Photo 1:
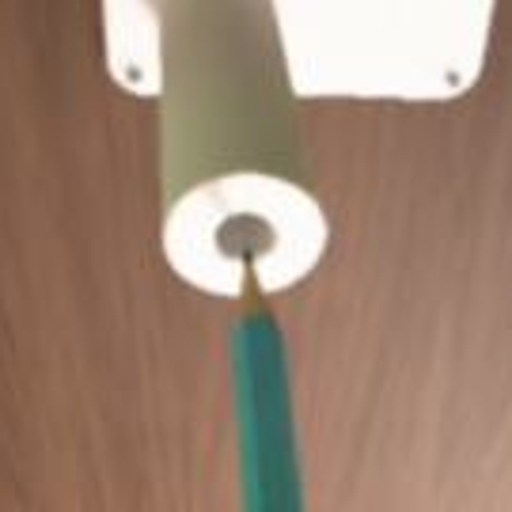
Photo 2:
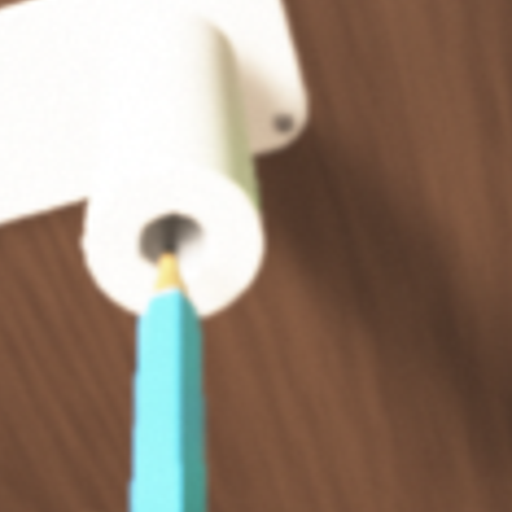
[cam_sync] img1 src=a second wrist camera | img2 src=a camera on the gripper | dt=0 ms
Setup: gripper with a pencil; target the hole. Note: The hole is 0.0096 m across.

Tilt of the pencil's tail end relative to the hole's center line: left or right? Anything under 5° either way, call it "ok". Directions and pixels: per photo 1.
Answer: ok
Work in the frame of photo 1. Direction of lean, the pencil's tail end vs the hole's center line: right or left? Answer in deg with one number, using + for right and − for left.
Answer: 0.0
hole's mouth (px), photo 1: (244, 237)
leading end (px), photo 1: (246, 249)
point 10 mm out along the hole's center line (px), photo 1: (249, 281)
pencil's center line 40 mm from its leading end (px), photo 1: (268, 458)
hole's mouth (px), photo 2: (174, 246)
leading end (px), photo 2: (170, 247)
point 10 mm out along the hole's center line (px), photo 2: (174, 281)
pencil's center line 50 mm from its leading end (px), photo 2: (169, 480)
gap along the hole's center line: 1.7 mm
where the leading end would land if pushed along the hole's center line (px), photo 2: (170, 241)
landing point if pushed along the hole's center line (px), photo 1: (246, 242)
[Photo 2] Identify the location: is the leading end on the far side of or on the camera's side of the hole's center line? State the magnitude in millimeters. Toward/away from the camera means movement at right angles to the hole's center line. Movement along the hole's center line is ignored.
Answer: camera's side, 0.8 mm
